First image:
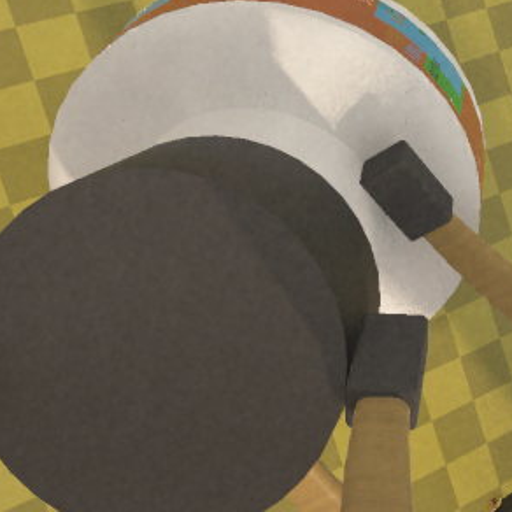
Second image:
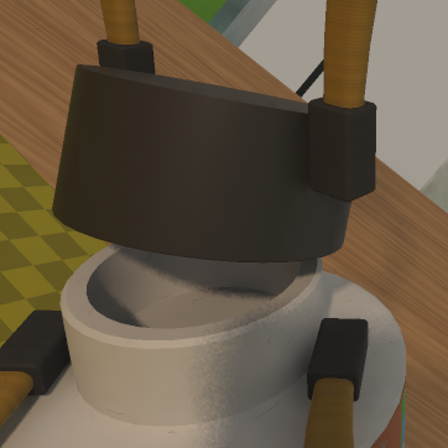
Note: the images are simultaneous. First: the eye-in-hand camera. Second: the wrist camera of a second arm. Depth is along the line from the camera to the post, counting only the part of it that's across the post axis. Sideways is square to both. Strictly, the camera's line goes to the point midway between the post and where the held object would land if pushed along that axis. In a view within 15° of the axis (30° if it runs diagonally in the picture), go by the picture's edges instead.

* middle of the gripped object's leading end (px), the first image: [219, 295]
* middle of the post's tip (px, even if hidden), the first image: [235, 276]
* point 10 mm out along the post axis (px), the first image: [219, 311]
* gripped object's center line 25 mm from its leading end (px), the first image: [161, 351]
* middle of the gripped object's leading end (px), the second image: [208, 223]
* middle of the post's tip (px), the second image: [199, 269]
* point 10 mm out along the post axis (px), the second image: [194, 227]
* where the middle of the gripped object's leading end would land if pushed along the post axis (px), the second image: [212, 263]
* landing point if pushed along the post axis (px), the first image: [234, 261]

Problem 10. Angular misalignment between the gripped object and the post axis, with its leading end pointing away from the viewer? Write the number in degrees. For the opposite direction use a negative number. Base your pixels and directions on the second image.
-13

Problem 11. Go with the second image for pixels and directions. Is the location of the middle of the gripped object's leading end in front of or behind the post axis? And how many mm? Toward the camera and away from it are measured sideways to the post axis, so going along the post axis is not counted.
behind, 2 mm

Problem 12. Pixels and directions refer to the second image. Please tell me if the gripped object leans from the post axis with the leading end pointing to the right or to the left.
left

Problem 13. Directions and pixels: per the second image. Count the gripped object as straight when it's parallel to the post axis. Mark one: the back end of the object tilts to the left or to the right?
right
